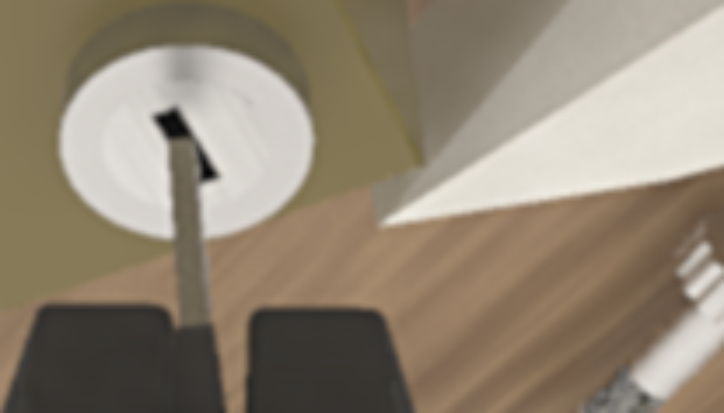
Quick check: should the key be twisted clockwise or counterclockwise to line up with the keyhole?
counterclockwise
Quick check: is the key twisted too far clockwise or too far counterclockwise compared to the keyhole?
clockwise
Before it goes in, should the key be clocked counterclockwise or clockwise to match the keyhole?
counterclockwise
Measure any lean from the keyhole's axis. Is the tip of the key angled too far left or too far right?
Too far left
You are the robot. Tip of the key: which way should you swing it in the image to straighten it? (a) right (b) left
a
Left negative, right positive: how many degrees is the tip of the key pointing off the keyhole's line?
-3°
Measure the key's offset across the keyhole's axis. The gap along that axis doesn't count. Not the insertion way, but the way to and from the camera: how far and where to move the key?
2.6 mm farther from the camera
